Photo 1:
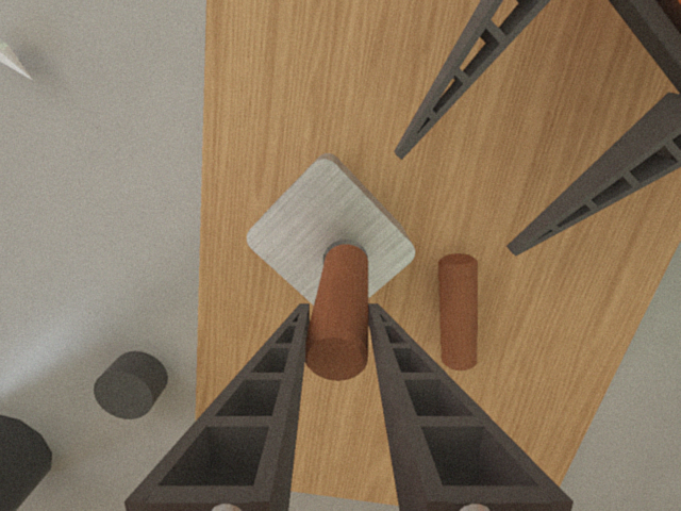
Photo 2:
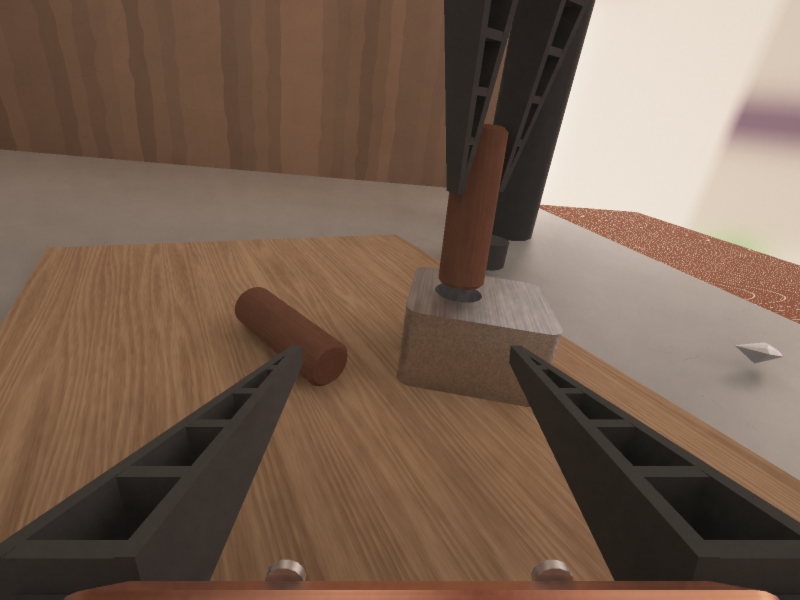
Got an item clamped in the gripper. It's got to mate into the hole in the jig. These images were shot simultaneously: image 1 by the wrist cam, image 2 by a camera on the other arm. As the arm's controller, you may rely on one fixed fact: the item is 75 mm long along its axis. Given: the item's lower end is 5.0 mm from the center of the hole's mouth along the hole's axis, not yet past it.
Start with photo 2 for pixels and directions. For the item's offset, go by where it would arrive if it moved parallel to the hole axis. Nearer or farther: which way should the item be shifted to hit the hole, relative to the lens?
Farther
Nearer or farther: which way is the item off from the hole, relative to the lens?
Nearer
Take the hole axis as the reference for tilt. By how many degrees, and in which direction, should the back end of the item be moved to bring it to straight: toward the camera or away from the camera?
7°, toward the camera
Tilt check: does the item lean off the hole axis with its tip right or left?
Right
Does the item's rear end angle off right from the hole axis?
No
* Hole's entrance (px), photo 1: (345, 261)
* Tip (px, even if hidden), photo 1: (346, 262)
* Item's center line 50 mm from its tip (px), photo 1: (340, 318)
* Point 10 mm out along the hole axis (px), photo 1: (345, 267)
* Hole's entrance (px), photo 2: (458, 292)
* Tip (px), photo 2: (460, 284)
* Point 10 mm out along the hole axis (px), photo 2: (461, 274)
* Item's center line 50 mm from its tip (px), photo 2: (475, 183)
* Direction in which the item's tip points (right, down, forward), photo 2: [-0.09, 0.95, 0.30]
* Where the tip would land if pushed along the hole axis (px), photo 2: (458, 293)
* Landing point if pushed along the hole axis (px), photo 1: (346, 259)
